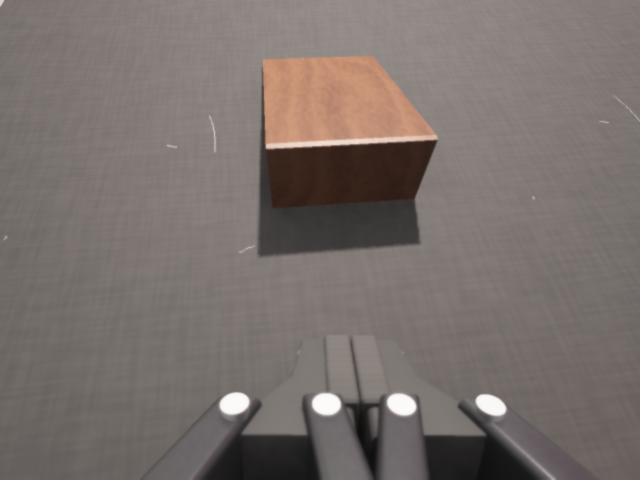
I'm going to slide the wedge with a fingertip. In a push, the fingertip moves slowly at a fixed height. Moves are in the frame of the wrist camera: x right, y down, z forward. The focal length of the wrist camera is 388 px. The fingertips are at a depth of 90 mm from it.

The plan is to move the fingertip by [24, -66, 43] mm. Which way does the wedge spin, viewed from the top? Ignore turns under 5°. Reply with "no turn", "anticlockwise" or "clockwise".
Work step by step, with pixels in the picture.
The push goes from [347, 377] to [407, 141].
In the picture, it goes mostly up.
The center of mass is at [335, 123]. Projected to the push's height, it's at [337, 103].
The push's line passes right of the center of mass.
Pushing up, right of the center of mass, turns it counterclockwise.
Answer: anticlockwise

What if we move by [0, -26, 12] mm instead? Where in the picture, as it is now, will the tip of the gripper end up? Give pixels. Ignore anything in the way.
[343, 263]

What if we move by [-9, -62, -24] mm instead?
[306, 61]
